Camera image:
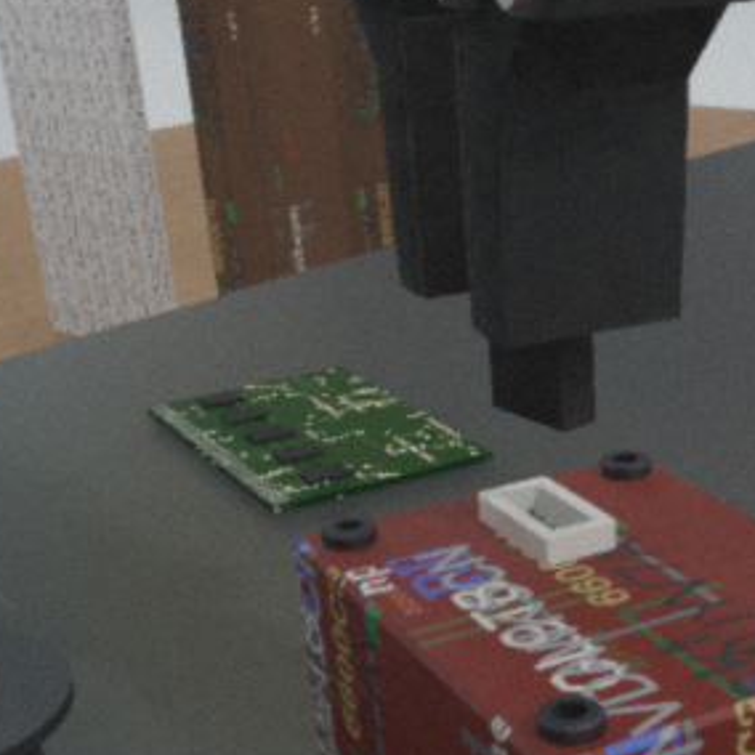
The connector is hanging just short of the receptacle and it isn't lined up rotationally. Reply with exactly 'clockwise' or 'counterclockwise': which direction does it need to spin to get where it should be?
clockwise
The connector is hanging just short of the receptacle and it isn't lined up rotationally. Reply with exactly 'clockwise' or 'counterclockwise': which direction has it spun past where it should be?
counterclockwise
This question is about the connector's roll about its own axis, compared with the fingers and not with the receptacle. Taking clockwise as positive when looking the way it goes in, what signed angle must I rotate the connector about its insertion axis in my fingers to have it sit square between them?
14°
